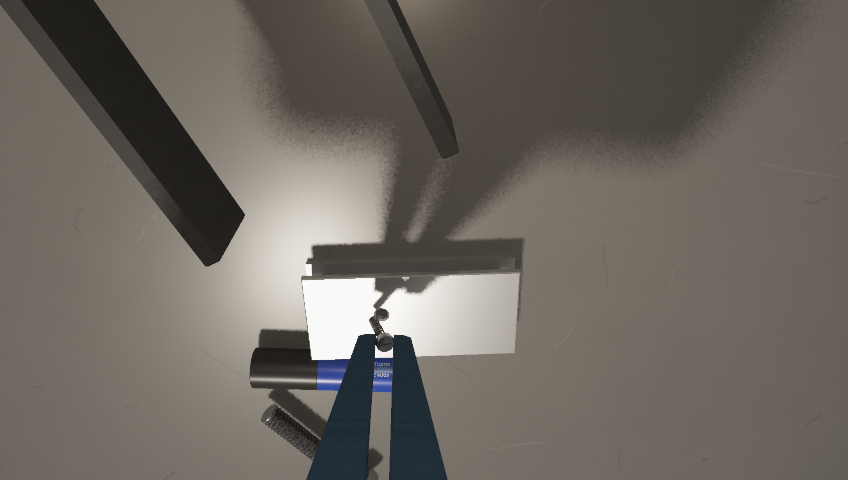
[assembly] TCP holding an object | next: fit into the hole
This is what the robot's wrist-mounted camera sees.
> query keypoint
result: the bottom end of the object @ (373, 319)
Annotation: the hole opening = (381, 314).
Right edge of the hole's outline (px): (387, 315)
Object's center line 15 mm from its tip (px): (384, 342)
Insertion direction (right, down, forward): [-0.03, -0.43, 0.90]
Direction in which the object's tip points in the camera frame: [-0.31, -0.32, 0.90]

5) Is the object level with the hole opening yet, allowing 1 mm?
No
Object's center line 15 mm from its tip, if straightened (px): (370, 348)
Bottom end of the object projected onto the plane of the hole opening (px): (373, 312)

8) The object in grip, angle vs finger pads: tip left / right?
Left

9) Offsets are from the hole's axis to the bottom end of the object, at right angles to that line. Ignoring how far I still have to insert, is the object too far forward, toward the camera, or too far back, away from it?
It's too far forward.

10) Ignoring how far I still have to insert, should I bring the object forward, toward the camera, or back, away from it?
I should bring it back.

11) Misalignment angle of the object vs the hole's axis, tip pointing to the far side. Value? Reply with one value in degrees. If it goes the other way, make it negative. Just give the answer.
8

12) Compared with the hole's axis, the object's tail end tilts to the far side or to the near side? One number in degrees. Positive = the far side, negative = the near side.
-8
